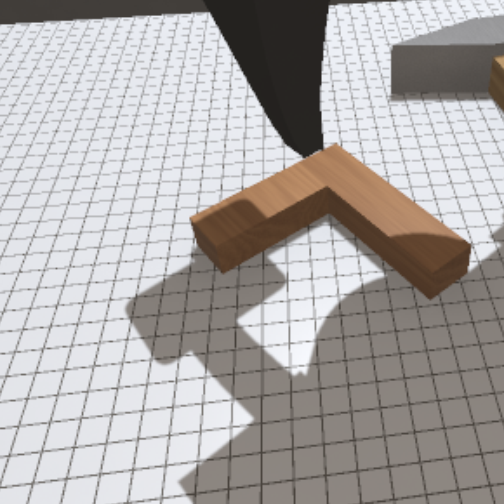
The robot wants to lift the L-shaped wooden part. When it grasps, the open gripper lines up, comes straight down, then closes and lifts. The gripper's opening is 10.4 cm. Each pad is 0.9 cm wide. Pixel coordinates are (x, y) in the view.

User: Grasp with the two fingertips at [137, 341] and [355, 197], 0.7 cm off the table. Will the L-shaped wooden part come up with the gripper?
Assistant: No
